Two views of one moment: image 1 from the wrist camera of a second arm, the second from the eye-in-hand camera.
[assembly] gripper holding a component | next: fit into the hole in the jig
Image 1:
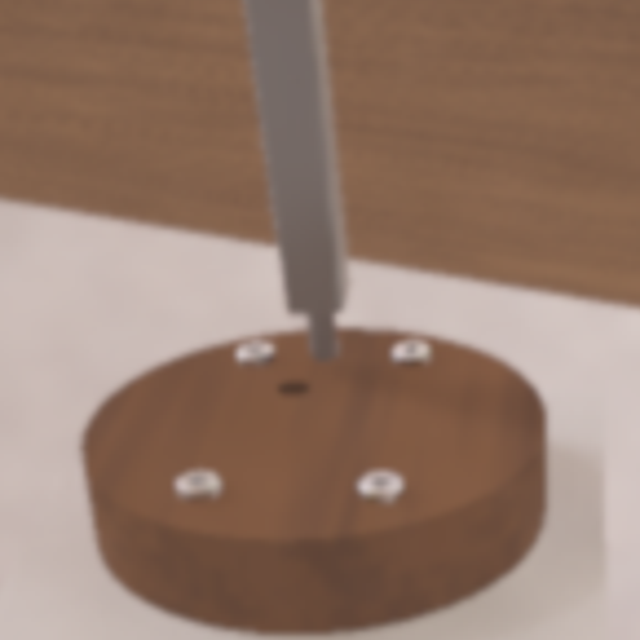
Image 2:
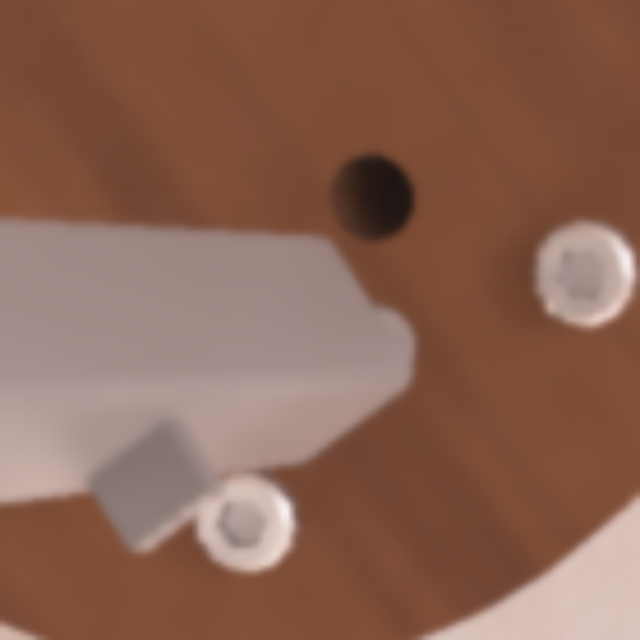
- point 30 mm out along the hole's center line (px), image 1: (273, 150)
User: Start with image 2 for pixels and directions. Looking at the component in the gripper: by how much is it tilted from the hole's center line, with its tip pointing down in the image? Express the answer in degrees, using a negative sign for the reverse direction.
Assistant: 8
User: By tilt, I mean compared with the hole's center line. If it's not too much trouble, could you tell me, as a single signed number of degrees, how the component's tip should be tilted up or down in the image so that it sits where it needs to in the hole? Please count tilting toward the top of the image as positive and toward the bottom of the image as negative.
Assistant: +8°
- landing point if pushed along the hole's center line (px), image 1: (326, 368)
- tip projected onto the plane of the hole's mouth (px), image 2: (391, 340)
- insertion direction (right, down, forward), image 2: [0.11, -0.12, 0.99]
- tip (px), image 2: (377, 347)
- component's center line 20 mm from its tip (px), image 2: (180, 354)
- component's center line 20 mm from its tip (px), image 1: (308, 210)
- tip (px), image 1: (325, 353)
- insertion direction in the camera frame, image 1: [0.06, 0.83, 0.55]
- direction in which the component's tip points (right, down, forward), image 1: [0.10, 0.75, 0.66]
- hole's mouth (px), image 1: (293, 388)
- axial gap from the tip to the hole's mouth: 2.1 mm
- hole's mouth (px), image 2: (372, 197)
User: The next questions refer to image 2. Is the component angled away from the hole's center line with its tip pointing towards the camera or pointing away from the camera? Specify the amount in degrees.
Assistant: 1° towards
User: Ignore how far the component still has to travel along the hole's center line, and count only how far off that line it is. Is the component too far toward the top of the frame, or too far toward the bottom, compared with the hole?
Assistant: Too far toward the bottom
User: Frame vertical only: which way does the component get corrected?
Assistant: Toward the top
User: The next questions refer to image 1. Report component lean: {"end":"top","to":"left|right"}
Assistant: {"end":"top","to":"left"}
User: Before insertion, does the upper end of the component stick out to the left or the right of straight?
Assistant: left
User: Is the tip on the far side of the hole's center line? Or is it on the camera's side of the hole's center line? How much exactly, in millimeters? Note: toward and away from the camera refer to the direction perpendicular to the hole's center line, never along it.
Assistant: 5.2 mm to the far side
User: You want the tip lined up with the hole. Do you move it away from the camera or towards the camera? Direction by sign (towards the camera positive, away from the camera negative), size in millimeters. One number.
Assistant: 5.2
